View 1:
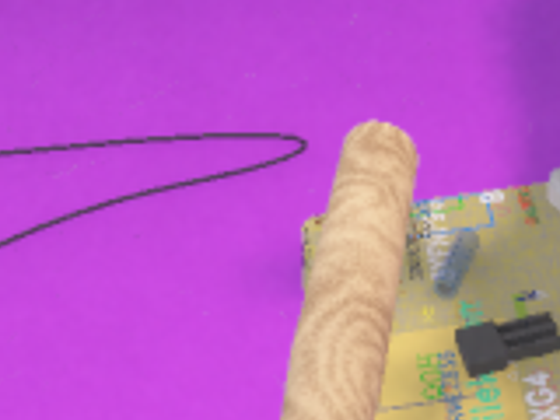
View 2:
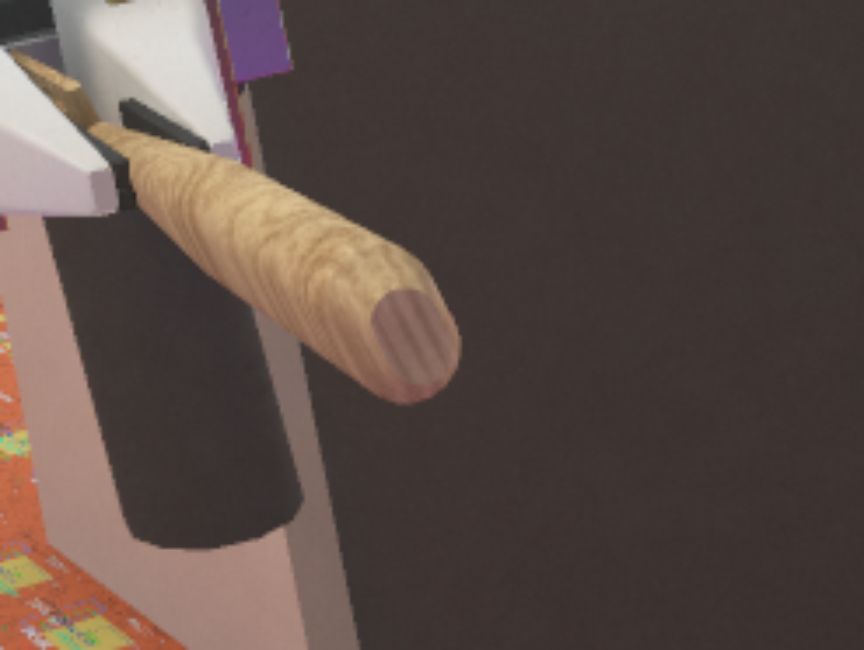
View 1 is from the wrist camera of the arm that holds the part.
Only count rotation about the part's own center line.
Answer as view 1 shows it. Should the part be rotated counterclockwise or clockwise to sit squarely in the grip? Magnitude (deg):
counterclockwise, 15 degrees
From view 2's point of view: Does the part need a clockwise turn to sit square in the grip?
yes
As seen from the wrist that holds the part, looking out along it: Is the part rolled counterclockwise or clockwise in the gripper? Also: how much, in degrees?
clockwise, 15 degrees
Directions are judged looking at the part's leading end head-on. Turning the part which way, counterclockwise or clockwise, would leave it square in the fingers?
clockwise
